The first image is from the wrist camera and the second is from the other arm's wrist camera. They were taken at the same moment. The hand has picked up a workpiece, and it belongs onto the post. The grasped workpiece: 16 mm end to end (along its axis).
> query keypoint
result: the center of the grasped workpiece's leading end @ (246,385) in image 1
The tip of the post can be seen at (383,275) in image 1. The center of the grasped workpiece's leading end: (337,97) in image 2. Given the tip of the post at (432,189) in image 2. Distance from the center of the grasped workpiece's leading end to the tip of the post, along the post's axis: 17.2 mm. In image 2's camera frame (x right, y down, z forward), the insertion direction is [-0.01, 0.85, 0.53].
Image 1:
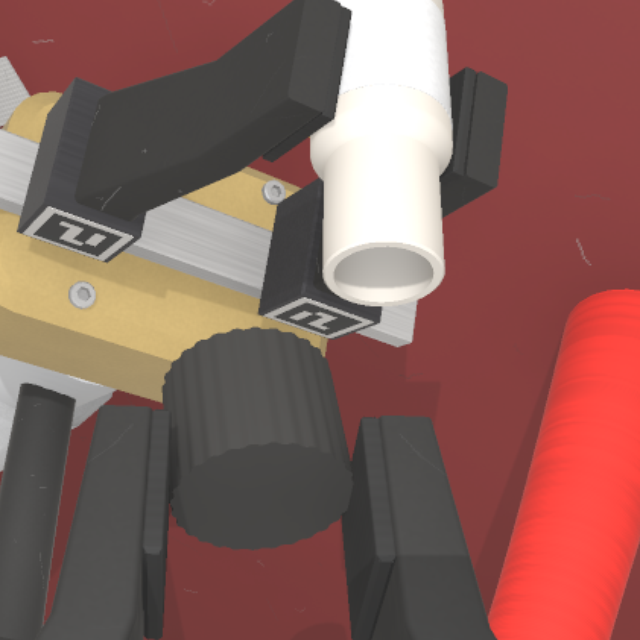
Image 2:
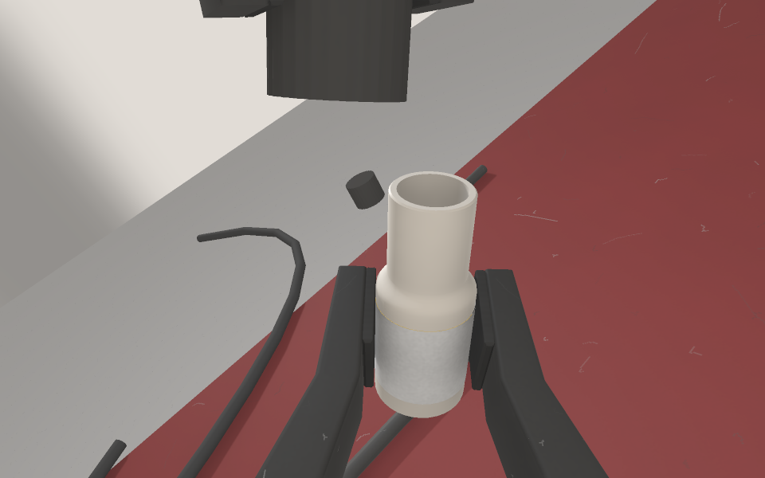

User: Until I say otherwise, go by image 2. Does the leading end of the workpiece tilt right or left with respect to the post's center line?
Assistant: left
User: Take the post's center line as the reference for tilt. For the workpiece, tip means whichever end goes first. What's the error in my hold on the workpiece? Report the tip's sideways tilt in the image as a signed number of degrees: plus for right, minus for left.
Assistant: -2°
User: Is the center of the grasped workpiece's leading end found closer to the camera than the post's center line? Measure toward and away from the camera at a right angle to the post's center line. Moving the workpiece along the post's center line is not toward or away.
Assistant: yes
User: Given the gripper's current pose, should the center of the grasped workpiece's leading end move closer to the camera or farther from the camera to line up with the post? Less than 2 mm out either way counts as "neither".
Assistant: farther
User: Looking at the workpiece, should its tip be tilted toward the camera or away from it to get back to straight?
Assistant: away
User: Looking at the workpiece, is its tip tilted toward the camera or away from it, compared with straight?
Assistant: toward
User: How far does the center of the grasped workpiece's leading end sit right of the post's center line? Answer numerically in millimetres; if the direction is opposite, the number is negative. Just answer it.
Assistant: -14.8
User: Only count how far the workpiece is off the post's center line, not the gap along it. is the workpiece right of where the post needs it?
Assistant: no
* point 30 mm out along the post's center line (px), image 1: (388,505)
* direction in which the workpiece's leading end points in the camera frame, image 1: [-0.09, -0.72, 0.69]
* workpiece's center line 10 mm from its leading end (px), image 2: (339,20)
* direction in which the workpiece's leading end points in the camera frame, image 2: [-0.05, 0.96, 0.29]
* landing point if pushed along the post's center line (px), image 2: (341,205)
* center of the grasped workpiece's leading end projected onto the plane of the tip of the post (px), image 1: (253,262)
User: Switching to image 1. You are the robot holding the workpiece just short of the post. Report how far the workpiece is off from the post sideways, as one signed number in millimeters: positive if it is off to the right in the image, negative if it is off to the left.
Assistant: -15.8 mm
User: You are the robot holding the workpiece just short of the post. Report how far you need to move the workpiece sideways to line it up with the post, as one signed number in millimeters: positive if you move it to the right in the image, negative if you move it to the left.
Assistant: +15.8 mm
